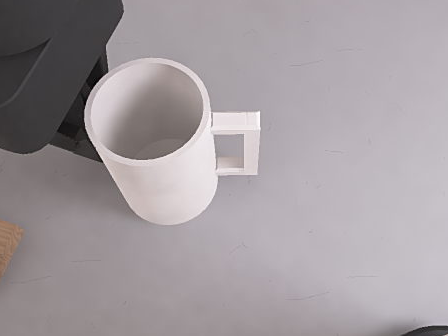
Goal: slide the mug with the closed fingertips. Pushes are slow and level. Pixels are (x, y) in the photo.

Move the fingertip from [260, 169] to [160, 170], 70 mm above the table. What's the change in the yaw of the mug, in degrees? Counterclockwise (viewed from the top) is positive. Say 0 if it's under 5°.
-31

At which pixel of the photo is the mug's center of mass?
[171, 152]
